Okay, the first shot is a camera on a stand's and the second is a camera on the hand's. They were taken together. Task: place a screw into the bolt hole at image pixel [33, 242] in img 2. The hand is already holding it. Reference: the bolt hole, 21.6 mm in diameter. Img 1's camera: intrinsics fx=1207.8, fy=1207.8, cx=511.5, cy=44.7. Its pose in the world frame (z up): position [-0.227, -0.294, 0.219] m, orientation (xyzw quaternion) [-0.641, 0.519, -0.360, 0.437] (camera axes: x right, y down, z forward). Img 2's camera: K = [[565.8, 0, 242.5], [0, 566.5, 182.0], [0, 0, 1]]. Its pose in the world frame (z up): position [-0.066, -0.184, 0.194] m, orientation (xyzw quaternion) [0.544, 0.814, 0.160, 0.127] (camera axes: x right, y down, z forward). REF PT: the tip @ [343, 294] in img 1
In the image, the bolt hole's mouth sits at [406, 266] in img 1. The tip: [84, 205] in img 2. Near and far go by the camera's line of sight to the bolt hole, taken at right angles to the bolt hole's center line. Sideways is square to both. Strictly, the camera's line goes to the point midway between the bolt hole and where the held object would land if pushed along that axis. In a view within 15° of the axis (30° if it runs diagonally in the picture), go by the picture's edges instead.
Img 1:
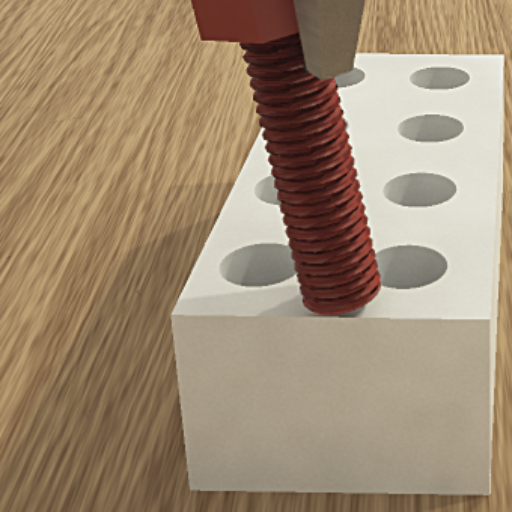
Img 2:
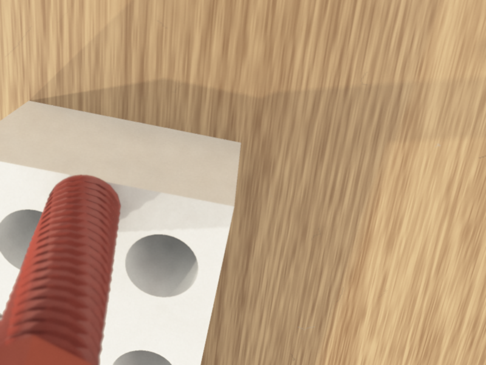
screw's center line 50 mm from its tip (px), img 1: [299, 108]
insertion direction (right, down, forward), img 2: [0.03, -0.40, 0.92]
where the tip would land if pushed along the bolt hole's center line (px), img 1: [343, 300]
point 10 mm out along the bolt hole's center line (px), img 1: [405, 232]
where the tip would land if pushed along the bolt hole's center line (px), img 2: [86, 202]
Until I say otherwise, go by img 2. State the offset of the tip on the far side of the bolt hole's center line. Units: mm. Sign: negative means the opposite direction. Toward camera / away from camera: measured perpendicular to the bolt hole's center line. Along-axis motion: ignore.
-21
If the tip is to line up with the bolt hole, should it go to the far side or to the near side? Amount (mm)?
far side, 21 mm
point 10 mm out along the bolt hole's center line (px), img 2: [20, 260]
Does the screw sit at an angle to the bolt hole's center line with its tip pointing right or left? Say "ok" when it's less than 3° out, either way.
left
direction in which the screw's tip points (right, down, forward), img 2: [-0.13, -0.45, 0.89]
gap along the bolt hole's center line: 2 mm
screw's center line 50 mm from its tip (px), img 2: [53, 327]
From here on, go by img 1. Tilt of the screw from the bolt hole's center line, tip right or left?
right
